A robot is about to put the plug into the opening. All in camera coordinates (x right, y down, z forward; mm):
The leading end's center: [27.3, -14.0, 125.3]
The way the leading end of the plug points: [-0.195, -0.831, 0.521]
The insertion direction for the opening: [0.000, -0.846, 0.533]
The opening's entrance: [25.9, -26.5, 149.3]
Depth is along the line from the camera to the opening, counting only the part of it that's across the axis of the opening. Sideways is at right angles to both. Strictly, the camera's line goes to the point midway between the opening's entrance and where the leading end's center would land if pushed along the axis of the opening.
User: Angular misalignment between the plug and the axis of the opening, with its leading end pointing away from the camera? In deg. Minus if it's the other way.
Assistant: -3

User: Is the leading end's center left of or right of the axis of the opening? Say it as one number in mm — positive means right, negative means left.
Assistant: +5

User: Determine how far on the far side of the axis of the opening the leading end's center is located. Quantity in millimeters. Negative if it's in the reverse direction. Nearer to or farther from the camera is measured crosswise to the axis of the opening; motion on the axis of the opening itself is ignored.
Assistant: -13

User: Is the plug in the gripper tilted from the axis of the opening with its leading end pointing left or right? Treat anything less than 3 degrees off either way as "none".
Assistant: left
